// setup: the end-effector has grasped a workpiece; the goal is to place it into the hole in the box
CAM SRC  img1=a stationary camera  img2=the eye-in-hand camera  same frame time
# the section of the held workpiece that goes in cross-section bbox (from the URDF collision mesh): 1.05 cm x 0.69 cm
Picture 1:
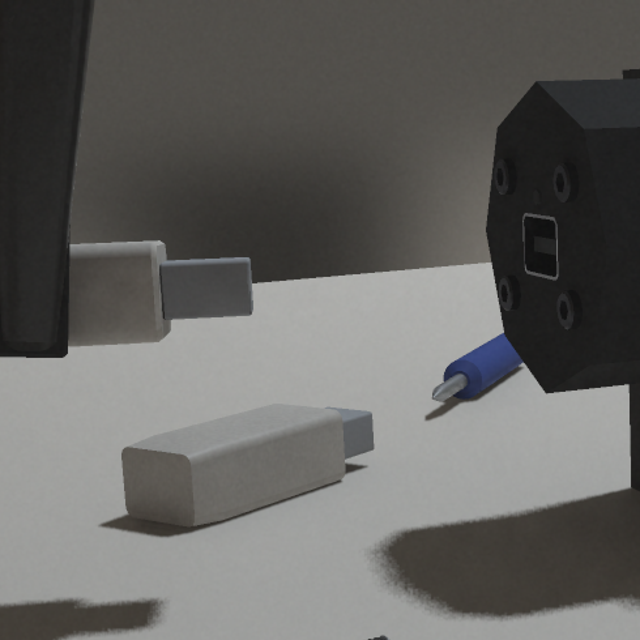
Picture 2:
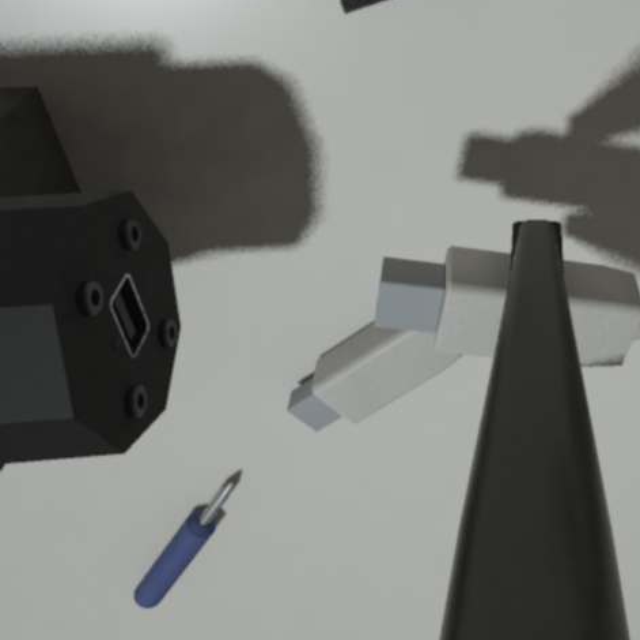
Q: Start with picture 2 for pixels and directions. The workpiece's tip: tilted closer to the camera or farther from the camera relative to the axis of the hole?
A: Closer
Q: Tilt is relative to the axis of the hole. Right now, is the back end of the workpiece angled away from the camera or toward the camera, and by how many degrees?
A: Away from the camera, 8 degrees
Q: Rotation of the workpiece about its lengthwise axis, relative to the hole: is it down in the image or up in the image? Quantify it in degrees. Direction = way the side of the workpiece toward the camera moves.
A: Down, 4°
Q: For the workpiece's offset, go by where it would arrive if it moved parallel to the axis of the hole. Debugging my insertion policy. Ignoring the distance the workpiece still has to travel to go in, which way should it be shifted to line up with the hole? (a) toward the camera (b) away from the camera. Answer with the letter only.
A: a
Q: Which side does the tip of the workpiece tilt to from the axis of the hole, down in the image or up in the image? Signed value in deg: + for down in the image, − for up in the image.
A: -10
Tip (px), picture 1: (251, 285)
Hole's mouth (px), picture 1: (540, 246)
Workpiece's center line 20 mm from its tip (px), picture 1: (85, 293)
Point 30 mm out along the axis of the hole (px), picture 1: (323, 261)
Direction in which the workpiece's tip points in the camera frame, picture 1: [0.98, -0.06, 0.17]
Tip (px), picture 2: (378, 291)
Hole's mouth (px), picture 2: (130, 316)
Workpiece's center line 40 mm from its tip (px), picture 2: (602, 316)
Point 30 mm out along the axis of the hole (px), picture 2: (319, 303)
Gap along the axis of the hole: 39.4 mm
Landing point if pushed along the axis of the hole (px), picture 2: (136, 308)
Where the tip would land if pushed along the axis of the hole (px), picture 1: (539, 264)
